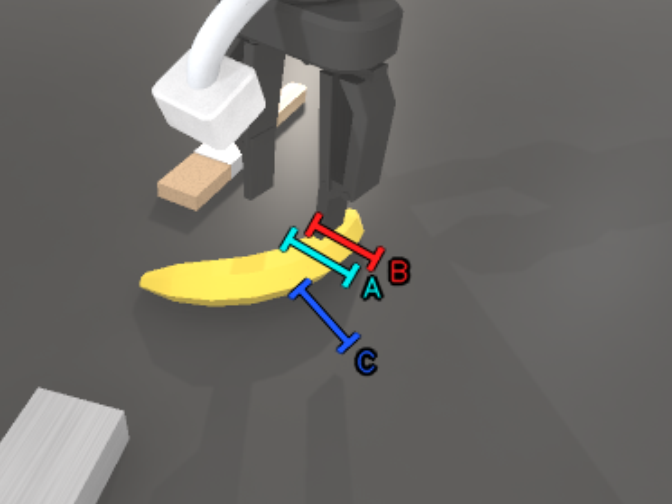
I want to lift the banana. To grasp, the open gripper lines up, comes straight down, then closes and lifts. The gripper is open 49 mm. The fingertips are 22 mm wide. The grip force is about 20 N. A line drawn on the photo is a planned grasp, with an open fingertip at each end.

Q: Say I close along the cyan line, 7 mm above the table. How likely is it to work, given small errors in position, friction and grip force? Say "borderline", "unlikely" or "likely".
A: likely
